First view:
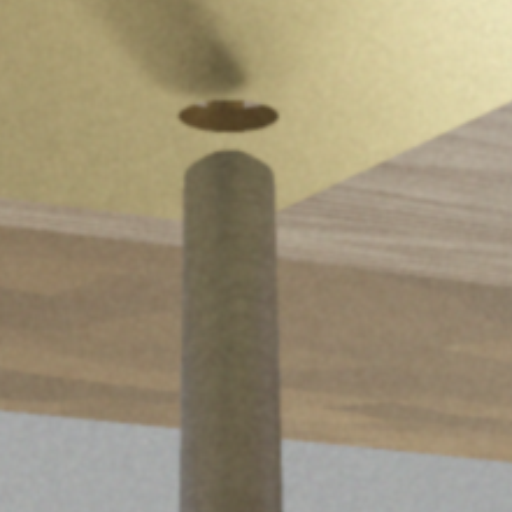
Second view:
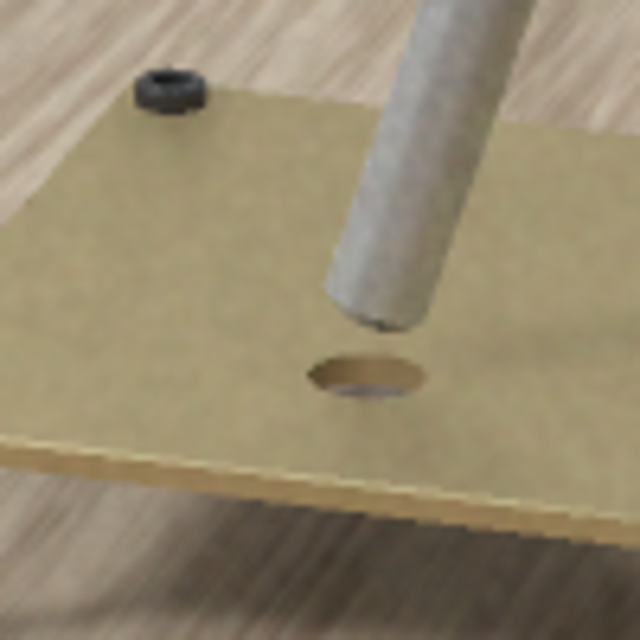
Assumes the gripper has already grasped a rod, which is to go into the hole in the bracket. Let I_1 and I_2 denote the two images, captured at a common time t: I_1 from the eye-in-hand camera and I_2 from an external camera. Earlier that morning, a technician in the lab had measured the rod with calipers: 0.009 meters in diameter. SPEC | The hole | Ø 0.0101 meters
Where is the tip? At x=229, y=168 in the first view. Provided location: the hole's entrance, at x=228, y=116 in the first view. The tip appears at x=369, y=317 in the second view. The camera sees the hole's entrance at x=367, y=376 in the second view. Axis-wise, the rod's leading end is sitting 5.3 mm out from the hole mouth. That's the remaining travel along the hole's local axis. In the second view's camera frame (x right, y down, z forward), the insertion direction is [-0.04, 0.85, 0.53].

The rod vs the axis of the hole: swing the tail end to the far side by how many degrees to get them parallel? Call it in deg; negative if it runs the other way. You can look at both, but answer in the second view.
-4
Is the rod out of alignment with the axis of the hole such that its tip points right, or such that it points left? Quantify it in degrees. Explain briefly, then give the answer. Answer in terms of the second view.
Tip at x=369, y=317
20 mm back along its center line: x=445, y=98
If it were straight, that would be at x=372, y=90
The difference has a component of 73.0 px right
At about 12.01 px/mm, that's 73.0 / 12.01 = 6.1 mm
Its tail end leans asin(6.1 / 20) = 18° that way, so its tip points left
Answer: left, 18°
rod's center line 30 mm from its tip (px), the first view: x=230, y=449
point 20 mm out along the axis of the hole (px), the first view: x=228, y=314
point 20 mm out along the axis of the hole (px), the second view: x=370, y=151
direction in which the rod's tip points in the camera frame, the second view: [-0.34, 0.83, 0.44]
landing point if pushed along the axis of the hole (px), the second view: x=368, y=376
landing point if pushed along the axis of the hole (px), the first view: x=229, y=116
